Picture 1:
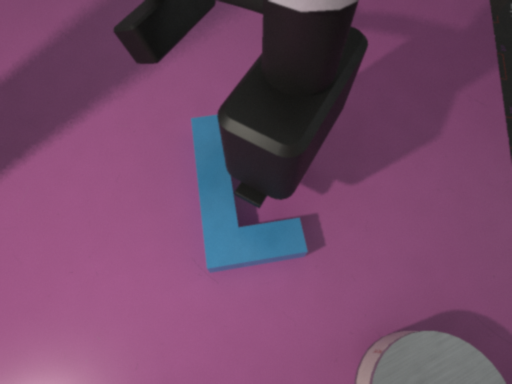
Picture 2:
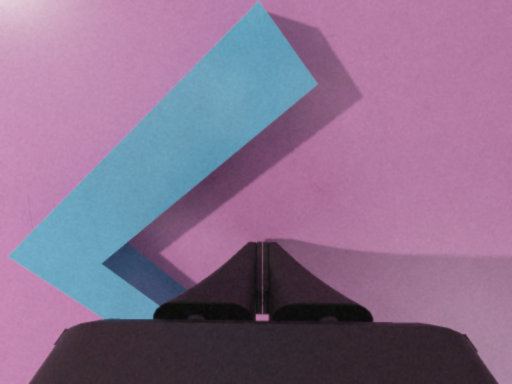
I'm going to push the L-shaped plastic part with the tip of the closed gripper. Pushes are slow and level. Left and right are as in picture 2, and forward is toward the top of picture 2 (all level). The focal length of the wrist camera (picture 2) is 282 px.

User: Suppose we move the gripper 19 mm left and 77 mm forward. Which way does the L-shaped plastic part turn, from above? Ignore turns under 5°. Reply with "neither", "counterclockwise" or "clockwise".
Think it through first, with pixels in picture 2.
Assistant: The push goes from [262, 252] to [207, 65].
In picture 2, it goes mostly up.
The center of mass is at [143, 211].
The push's line passes right of the center of mass.
Pushing up, right of the center of mass, turns it counterclockwise.
Answer: counterclockwise

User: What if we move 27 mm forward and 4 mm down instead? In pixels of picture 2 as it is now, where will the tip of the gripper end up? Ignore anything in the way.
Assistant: [263, 196]
